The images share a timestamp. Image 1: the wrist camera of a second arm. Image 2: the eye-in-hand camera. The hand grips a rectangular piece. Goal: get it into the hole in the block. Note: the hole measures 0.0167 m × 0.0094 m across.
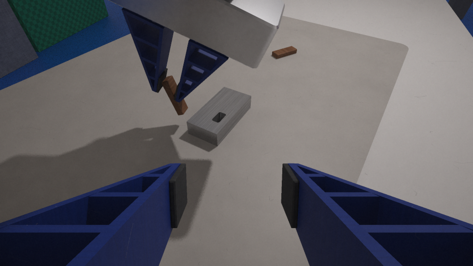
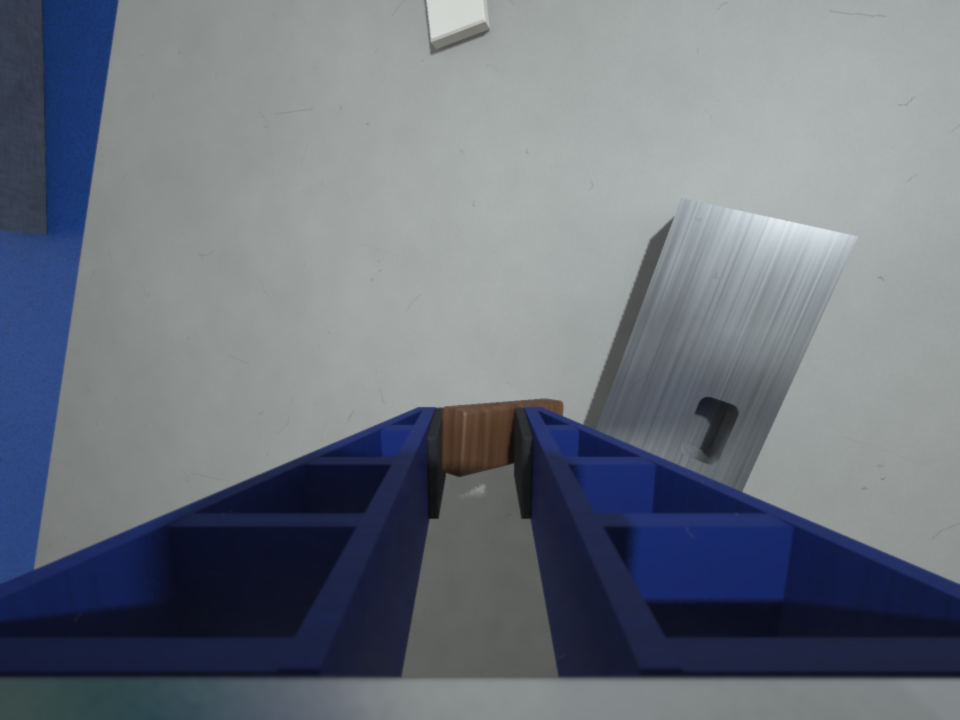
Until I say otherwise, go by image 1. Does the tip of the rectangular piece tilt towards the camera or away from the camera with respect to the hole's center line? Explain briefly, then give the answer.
Tip at (183, 111)
30 mm back along its center line: (171, 87)
If it were straight, that would be at (179, 88)
The difference has a component of 3.5 px away from the camera
At about 0.55 px/mm, that's 3.5 / 0.55 = 6.4 mm
Its tail end leans asin(6.4 / 30) = 12° that way, so its tip points towards the camera
Final answer: Towards
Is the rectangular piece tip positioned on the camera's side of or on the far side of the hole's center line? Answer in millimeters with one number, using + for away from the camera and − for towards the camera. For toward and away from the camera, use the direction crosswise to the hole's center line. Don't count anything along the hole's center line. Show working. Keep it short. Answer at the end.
Image 1: tip at (183, 111), hole at (219, 117)
Image 2: tip at (551, 425), hole at (709, 430)
Let g be the gap along the axis, d the offset away from image 1's camera, and s the offset to the right in image 1
s ≈ -38.0 mm
In image 1 it looks 7.6 mm out along the axis: 0.76 g + 0.64 d + 0.06 s = 7.6
In image 2 it looks -15.7 mm out along the axis: 0.25 g - 0.96 d + 0.1 s = -15.7
Solving: g = 2.1 mm, d = 12.9 mm
Final answer: +12.9
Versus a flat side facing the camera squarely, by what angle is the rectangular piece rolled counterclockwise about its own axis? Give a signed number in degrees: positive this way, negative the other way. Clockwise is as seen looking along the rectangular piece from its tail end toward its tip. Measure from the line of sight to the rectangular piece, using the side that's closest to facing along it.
-36
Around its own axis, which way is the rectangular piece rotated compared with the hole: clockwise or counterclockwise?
Counterclockwise
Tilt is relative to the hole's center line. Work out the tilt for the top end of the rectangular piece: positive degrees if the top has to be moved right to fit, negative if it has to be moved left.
+17°
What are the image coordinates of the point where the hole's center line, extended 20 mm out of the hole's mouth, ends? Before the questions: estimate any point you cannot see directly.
(218, 102)
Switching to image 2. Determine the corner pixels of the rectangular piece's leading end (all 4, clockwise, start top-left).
(542, 397), (564, 400), (561, 453), (539, 448)
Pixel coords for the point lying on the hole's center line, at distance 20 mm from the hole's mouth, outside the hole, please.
(720, 453)
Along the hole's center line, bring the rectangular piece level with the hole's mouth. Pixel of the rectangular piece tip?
(552, 423)
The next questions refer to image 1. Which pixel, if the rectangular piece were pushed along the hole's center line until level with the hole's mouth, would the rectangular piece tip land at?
(183, 112)
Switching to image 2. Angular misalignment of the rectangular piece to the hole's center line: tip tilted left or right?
Right
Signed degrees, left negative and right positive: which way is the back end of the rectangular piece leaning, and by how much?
-21°
